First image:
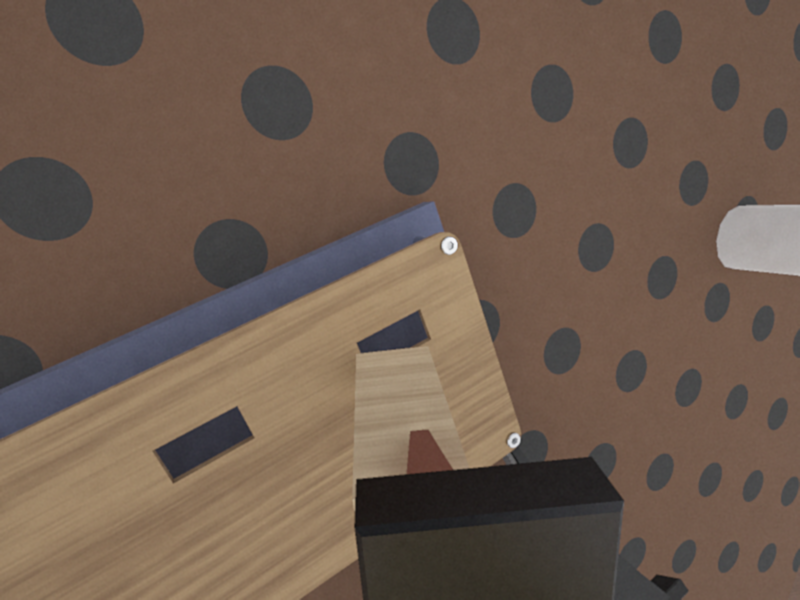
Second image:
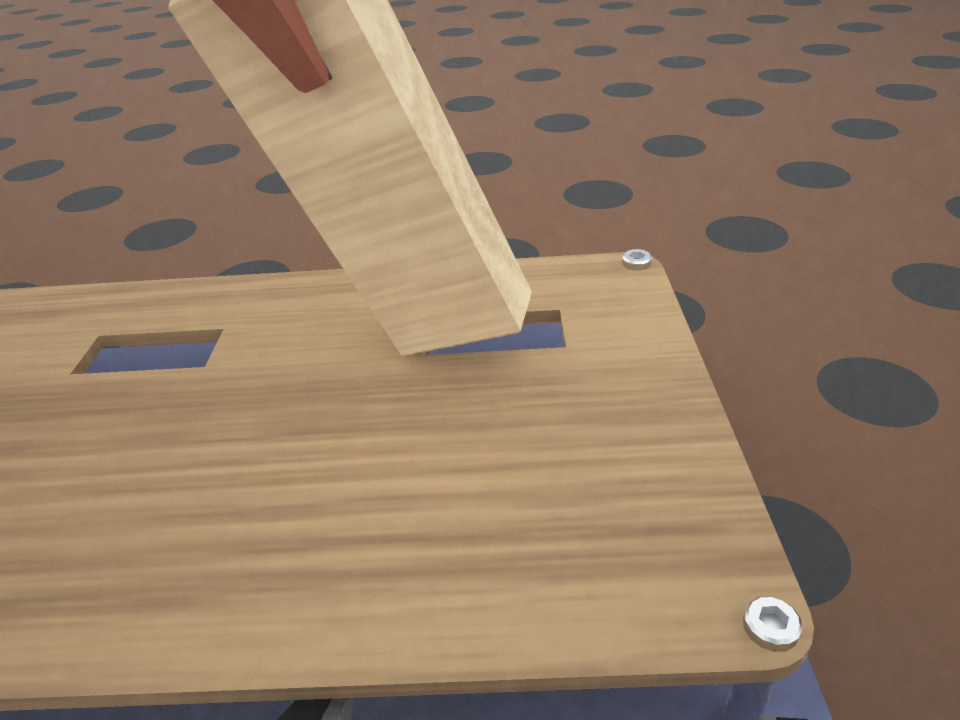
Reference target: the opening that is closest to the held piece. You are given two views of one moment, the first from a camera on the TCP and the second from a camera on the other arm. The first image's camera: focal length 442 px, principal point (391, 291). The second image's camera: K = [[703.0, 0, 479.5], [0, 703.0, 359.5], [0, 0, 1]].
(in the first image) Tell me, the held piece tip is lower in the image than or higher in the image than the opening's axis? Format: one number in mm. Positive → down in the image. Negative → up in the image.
6.7

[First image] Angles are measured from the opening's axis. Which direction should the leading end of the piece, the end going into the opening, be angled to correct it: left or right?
left

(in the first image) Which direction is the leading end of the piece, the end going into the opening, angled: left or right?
right

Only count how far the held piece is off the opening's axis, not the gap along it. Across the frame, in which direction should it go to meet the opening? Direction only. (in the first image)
right

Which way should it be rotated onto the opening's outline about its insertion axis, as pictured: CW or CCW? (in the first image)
CCW

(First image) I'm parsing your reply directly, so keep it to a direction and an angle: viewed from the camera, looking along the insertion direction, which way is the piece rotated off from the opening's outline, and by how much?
clockwise 15°

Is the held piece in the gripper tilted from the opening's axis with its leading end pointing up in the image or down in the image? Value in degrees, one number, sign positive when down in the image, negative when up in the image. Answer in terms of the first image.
-8

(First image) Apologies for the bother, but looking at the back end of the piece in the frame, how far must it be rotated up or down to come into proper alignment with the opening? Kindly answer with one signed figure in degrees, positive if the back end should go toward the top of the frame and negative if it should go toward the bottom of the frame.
+8°
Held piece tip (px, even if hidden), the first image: (393, 363)
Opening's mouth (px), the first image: (395, 341)
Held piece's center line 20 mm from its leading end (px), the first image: (397, 392)
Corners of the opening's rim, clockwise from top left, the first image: (356, 342), (420, 308), (431, 339), (369, 374)
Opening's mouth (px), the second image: (495, 331)
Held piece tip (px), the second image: (468, 328)
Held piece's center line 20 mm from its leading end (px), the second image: (420, 244)
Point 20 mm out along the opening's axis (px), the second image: (489, 242)
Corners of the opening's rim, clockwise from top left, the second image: (429, 317), (559, 309), (566, 347), (426, 354)
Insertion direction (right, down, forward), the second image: [0.07, 0.80, 0.60]
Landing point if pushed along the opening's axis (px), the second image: (470, 348)
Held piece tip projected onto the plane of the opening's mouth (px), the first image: (388, 359)
